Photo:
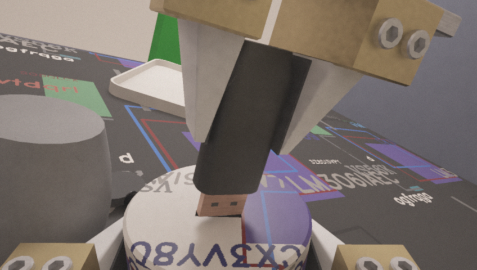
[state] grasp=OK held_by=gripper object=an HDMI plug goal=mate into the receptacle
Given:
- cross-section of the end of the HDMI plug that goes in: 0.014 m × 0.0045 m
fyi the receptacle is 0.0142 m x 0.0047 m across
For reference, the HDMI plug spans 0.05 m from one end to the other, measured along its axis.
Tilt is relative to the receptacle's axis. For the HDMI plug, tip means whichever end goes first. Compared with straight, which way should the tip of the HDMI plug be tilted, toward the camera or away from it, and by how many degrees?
Away from the camera, 2°

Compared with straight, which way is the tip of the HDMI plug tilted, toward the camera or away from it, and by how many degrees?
Toward the camera, 2°

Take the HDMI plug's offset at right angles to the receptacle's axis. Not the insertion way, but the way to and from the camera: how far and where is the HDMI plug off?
2 mm too close to the camera

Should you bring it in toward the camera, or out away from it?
Out away from it

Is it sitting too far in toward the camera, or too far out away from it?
Too far in toward the camera

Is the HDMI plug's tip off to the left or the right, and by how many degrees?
The left, 12°

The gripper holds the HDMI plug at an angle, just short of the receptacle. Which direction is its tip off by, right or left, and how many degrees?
Left, 12 degrees

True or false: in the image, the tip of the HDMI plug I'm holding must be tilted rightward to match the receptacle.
True

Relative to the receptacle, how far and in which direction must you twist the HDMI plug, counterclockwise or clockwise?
Twist it 23° clockwise.

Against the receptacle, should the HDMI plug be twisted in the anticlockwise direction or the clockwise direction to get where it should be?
clockwise
